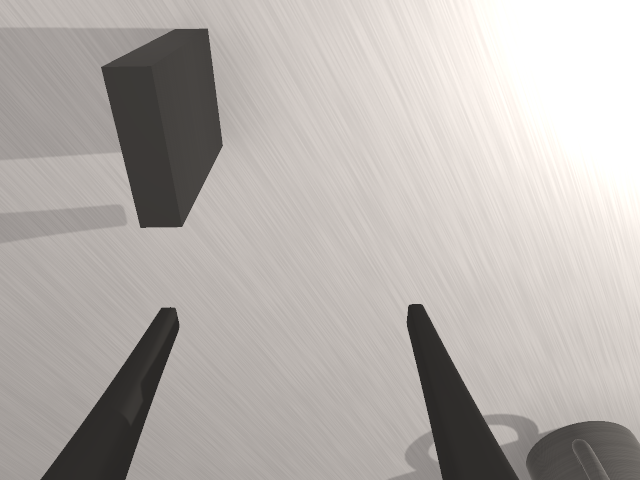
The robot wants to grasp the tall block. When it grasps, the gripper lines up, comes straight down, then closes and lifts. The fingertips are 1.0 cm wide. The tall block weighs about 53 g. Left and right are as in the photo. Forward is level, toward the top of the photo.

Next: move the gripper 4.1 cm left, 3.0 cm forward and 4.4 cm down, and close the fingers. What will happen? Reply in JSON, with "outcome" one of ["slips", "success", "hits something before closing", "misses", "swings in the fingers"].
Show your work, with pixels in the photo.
Open fingertips: (86, 179) and (288, 176)
Their height above the table: 5.4 cm
Way in: clear.
The fingers overlap it by 2.6 cm from their tips.
Width at the pads: 1.4 cm
Once gripped, the pads press on it head-on.
Weight: about 53 g
Center of mass: (178, 116), 1.9 cm horizontally from the middle of where it's gripped
The pads can hold that.
Answer: {"outcome": "success"}

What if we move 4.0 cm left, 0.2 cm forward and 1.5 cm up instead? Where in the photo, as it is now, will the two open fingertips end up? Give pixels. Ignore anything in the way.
(29, 347) and (282, 343)

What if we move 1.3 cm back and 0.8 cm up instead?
(177, 362) and (407, 359)

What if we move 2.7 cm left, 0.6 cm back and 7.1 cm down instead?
(161, 227) and (324, 225)

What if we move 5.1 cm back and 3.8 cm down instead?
(216, 347) and (383, 344)
